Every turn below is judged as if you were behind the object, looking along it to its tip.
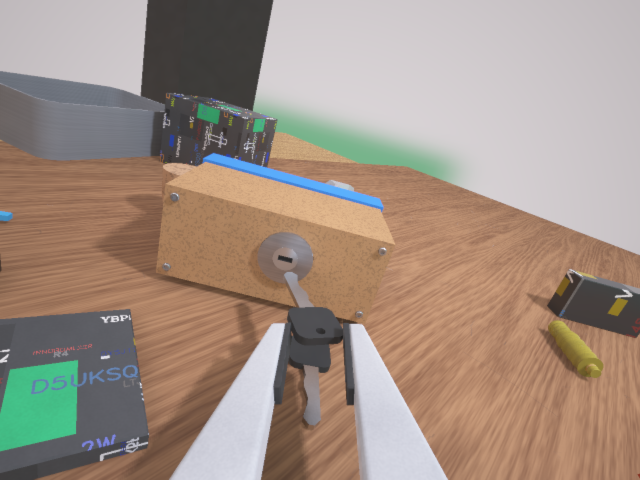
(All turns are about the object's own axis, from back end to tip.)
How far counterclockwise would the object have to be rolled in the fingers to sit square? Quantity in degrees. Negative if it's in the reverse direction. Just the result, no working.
13.7
